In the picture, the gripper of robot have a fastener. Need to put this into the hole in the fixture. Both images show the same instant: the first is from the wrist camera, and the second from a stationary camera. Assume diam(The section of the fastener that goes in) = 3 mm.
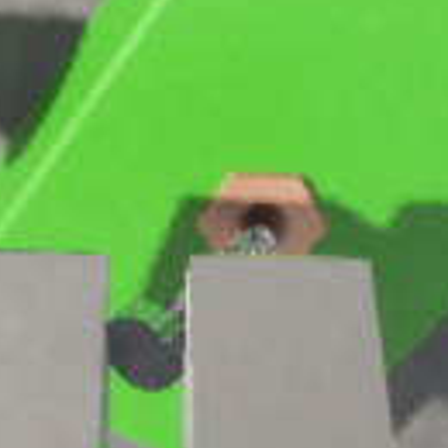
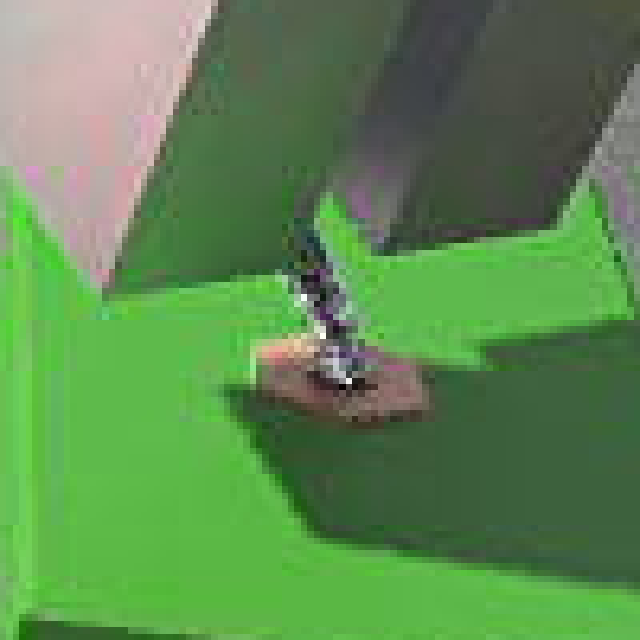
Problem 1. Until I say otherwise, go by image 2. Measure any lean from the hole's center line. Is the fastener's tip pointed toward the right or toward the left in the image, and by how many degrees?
Toward the right, 25°
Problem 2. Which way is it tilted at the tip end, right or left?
right
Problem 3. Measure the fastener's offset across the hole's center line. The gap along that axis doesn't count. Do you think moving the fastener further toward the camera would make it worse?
Yes
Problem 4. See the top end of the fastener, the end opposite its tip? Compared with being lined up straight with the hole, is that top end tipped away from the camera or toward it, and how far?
Toward the camera, 21 degrees.
